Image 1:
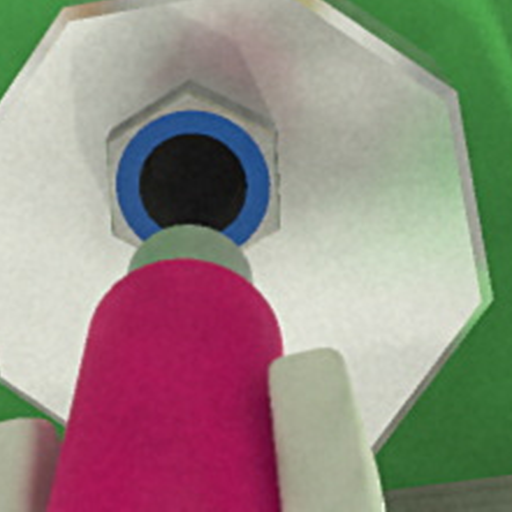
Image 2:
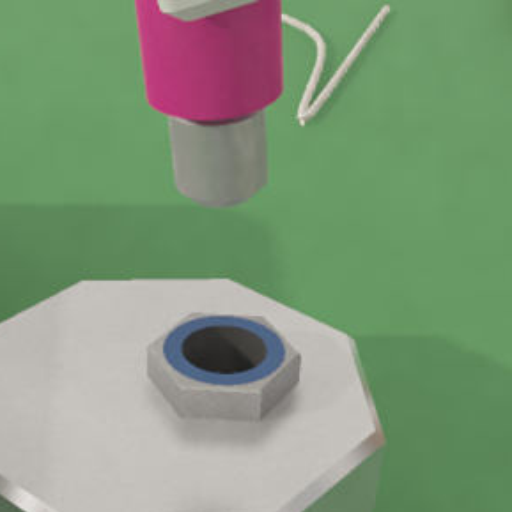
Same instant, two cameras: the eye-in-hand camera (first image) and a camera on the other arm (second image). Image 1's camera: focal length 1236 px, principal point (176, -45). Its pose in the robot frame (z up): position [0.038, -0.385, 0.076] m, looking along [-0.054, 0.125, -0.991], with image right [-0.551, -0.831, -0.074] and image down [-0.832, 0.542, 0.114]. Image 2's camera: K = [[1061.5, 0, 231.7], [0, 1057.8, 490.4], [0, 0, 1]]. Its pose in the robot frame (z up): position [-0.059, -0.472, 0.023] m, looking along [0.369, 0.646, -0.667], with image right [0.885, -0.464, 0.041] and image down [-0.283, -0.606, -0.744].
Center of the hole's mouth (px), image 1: (192, 186)
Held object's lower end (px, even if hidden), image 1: (190, 275)
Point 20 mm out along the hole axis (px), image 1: (181, 242)
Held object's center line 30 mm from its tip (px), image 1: (176, 459)
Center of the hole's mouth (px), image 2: (224, 349)
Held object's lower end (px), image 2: (222, 192)
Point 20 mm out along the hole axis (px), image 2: (229, 231)
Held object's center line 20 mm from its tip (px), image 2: (211, 42)
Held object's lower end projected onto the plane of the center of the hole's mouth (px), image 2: (216, 353)
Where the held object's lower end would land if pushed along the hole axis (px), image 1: (203, 194)

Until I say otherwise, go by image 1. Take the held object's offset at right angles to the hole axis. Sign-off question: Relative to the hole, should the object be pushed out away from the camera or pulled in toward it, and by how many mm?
In toward the camera, 0.8 mm

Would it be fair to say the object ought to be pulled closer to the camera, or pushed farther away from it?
pulled

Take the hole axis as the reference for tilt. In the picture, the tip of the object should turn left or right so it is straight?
right

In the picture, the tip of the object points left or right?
left

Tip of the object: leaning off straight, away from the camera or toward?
Toward
